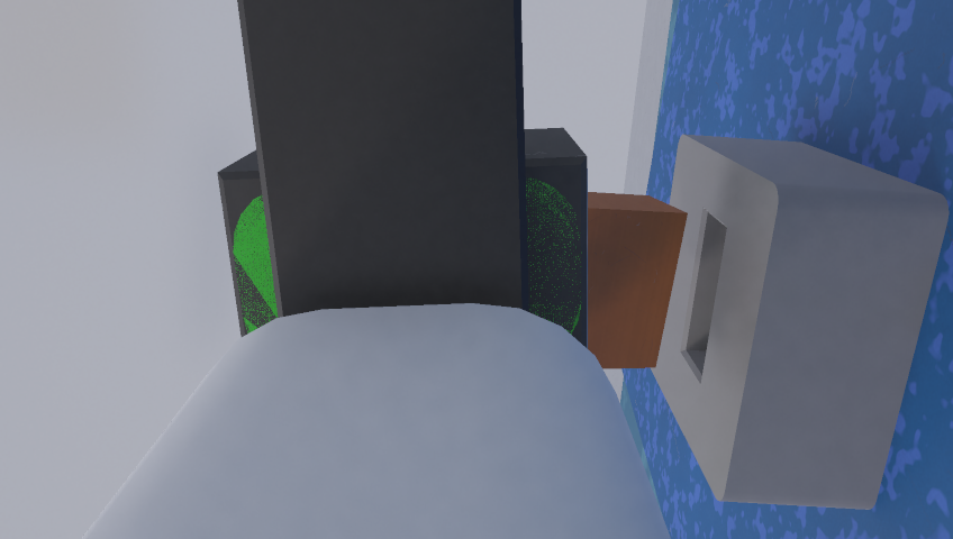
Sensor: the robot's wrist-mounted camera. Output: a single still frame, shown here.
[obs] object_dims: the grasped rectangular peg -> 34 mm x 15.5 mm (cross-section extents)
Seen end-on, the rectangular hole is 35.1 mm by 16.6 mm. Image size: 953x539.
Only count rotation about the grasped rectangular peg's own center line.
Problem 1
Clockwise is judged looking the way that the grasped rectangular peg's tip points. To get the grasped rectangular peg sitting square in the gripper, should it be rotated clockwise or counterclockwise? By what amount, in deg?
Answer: 2° counterclockwise
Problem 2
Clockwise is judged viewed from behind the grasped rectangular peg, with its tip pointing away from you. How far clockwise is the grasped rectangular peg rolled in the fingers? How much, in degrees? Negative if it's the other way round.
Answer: 2
